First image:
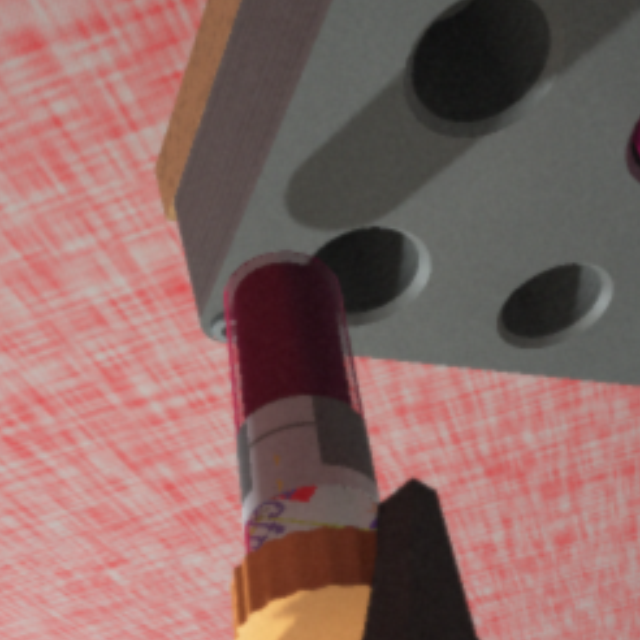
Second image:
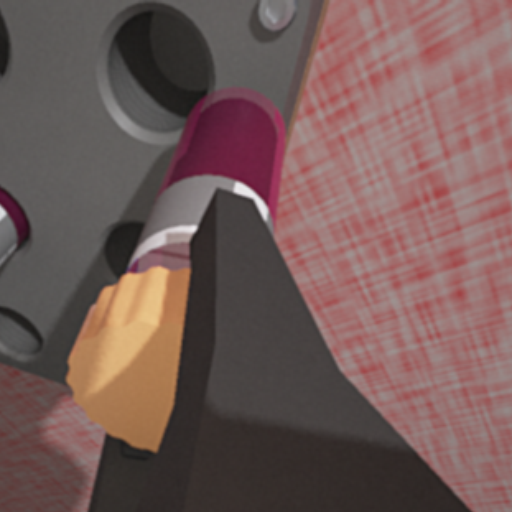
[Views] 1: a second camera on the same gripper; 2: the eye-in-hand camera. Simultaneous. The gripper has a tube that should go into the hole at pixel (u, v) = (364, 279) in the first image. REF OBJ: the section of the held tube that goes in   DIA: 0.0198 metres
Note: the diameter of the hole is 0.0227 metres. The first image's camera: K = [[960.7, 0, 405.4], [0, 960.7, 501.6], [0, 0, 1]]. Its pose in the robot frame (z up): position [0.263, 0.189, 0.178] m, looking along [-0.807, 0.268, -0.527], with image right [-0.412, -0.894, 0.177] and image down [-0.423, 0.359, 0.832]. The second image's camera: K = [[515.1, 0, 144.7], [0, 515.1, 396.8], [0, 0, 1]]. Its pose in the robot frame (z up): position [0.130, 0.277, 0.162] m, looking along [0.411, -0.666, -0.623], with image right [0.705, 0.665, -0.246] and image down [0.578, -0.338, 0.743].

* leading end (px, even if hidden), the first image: (282,293)
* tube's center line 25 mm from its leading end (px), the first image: (297,403)
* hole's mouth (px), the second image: (154,79)
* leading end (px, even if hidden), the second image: (233,140)
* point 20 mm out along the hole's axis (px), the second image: (117,116)
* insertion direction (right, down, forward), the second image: [0.34, -0.71, 0.61]
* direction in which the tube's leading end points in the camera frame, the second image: [0.22, -0.77, 0.60]
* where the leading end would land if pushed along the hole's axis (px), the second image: (245,119)
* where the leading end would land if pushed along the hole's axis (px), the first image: (269,249)
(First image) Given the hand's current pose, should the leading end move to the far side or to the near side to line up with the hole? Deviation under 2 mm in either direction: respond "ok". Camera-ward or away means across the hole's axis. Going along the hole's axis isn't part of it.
far side
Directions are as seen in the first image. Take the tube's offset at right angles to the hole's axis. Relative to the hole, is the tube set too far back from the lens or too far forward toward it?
Too far forward toward the lens, 14.6 mm.
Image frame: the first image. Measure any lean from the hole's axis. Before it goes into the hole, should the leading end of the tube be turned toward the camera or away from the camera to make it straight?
toward
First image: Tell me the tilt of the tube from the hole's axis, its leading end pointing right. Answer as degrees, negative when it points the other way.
5
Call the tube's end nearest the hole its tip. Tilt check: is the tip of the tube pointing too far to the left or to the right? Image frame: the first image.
right
